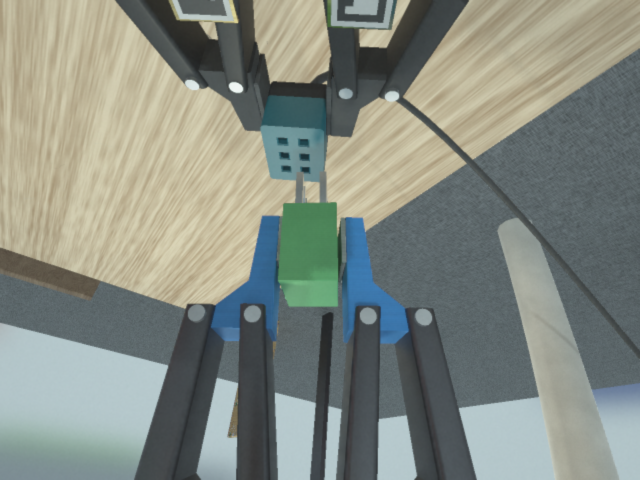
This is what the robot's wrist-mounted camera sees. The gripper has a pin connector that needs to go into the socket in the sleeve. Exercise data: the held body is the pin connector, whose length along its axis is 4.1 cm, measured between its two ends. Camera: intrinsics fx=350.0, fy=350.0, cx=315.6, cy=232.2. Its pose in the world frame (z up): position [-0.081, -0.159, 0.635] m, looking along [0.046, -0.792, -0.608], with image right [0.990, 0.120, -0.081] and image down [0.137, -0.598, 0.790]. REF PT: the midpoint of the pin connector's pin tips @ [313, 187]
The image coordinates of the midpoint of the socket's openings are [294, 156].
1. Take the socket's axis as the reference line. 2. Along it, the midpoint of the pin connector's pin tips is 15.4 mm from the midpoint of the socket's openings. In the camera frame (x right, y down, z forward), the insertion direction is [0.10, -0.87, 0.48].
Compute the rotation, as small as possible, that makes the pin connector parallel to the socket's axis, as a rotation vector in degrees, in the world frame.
[0, -5, -1]
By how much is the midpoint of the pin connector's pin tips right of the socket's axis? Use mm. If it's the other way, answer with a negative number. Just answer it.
9
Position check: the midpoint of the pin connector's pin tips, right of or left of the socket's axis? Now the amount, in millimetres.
right, 9 mm
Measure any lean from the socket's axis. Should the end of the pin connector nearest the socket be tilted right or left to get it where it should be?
right
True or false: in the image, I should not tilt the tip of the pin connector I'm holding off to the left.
True
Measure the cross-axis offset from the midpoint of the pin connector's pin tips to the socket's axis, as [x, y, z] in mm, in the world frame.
[-8.8, -2.6, -0.4]
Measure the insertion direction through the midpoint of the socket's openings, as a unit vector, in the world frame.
[0.00, 0.16, -0.99]
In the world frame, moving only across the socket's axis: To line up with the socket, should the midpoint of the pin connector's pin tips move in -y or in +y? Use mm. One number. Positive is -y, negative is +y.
3
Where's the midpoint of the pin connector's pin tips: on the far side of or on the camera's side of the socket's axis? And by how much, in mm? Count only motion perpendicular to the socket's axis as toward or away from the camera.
camera's side, 3 mm
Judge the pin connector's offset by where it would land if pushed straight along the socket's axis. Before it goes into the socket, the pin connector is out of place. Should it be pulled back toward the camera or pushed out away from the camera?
Pushed out
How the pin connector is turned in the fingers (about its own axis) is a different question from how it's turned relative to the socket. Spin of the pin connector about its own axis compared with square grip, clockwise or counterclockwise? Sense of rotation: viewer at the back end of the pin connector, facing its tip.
counterclockwise
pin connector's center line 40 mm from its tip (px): [310, 291]
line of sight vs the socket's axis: 50°
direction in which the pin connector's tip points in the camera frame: [0.01, -0.88, 0.48]
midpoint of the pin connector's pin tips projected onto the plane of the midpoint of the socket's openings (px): [317, 155]
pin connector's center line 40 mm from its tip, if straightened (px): [300, 290]
